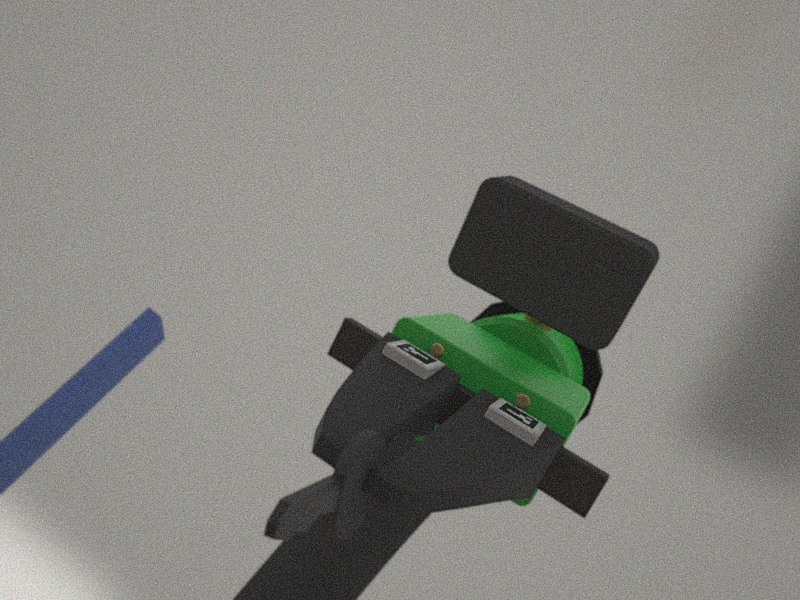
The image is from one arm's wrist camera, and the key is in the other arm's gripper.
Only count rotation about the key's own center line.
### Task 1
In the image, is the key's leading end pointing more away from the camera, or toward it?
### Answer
Toward
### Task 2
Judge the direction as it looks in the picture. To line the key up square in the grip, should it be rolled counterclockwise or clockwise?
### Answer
Clockwise
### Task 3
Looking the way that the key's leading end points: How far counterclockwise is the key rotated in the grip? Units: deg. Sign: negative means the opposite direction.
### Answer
-15
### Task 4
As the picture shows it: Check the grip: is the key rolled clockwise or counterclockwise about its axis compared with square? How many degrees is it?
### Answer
Counterclockwise, 15°
